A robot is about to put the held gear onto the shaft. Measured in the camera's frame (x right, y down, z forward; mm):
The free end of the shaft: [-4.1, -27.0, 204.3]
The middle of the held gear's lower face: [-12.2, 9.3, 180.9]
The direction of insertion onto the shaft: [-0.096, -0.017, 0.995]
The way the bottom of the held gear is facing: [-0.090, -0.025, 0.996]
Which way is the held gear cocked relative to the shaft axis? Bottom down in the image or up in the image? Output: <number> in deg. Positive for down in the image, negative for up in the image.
-0.5

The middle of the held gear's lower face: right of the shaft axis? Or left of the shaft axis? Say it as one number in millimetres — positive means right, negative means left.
-10.3

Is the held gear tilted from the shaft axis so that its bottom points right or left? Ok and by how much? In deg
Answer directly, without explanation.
right, 0.4 deg

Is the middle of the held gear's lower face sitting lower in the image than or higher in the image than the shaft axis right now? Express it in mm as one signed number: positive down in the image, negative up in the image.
+36.0
